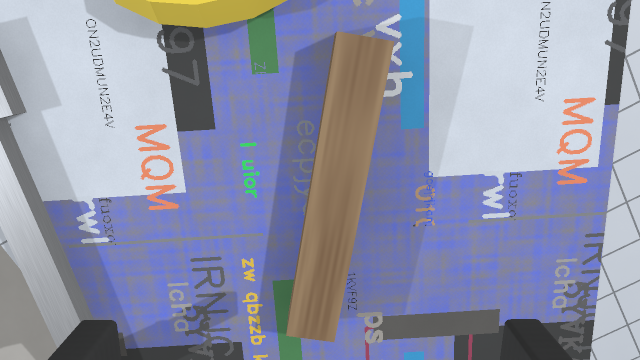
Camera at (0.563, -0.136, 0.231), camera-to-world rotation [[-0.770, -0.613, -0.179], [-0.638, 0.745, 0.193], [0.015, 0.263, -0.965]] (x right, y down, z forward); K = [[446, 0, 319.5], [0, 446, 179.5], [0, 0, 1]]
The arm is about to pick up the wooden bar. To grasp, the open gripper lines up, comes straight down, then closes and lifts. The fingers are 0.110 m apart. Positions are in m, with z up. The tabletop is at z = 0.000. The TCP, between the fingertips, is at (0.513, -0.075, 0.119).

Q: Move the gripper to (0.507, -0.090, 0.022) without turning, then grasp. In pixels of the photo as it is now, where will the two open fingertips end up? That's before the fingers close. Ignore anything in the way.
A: (229, 208) and (451, 208)

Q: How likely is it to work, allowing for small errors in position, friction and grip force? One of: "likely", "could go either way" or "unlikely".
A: could go either way
